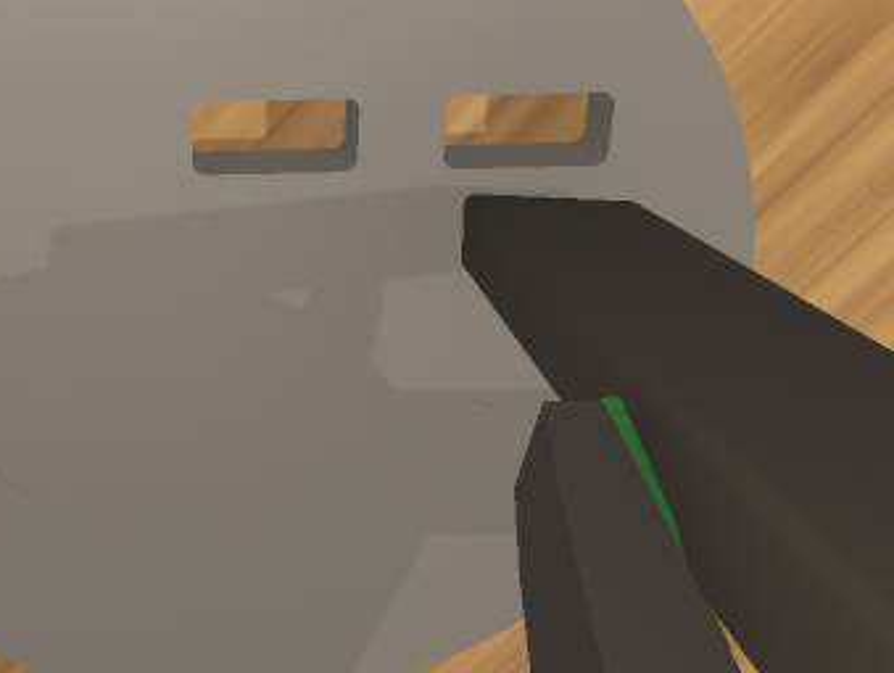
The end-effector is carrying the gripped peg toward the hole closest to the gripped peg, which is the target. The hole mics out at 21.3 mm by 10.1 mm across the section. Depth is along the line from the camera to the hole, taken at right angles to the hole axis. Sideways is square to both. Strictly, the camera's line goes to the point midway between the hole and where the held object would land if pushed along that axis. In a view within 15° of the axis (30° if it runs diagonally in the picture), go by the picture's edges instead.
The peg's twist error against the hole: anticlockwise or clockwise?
The twist error is clockwise.

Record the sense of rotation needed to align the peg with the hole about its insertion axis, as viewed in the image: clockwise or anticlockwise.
anticlockwise

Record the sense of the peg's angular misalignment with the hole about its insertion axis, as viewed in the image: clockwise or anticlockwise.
clockwise

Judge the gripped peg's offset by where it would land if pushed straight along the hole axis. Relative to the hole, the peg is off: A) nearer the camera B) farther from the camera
B

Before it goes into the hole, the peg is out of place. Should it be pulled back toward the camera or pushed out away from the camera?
Pulled back

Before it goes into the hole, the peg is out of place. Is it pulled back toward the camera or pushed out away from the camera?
Pushed out

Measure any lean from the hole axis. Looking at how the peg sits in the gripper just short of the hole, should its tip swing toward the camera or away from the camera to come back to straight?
Its tip should swing 18° toward the camera.

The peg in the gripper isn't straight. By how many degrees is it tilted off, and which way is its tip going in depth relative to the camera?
18°, tip away from the camera

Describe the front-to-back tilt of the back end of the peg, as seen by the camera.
Leaning toward the camera

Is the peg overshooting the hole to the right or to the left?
left

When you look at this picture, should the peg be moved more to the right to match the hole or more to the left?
right
